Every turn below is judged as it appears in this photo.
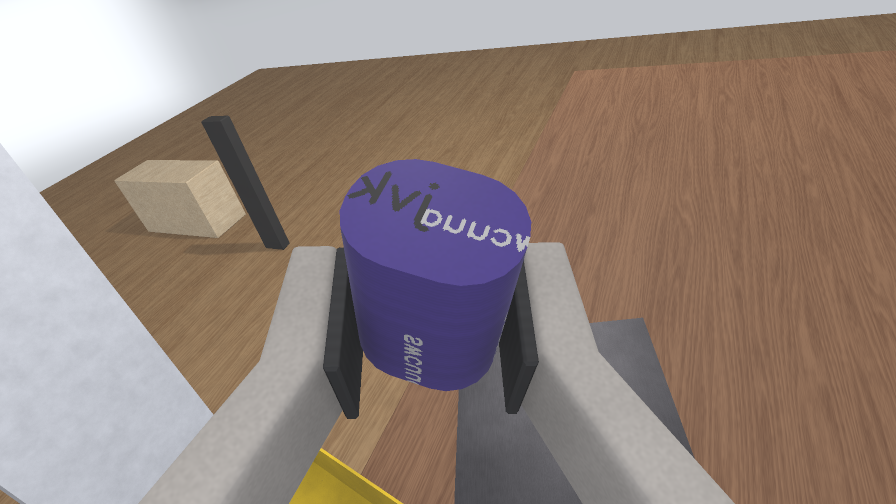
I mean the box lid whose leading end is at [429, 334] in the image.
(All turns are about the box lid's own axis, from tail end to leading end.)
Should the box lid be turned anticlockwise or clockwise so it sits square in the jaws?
Anticlockwise
